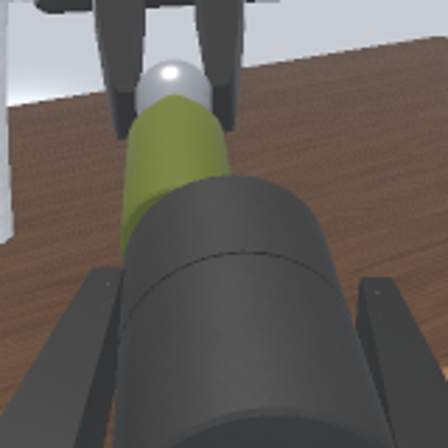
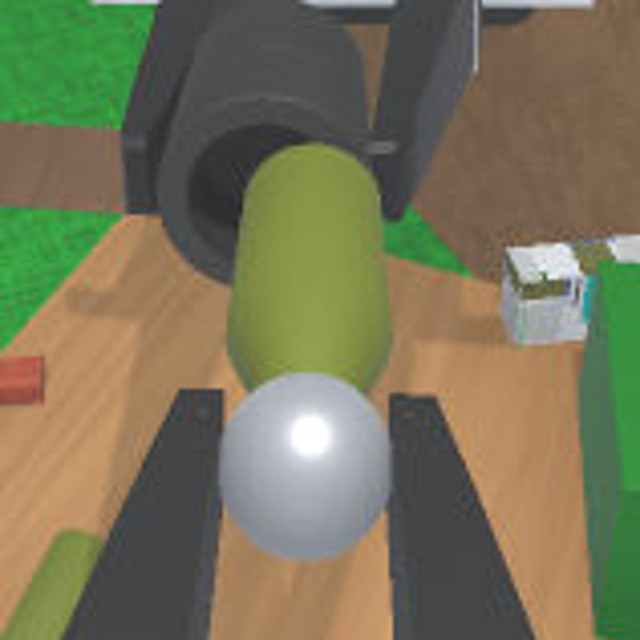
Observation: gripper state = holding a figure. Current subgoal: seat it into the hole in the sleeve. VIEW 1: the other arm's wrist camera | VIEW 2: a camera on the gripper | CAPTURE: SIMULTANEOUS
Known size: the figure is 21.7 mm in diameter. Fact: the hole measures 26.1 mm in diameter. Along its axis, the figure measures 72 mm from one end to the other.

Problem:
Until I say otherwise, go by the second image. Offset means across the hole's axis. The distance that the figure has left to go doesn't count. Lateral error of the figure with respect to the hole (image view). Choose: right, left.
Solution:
Right
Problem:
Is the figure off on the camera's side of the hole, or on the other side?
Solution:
the camera's side
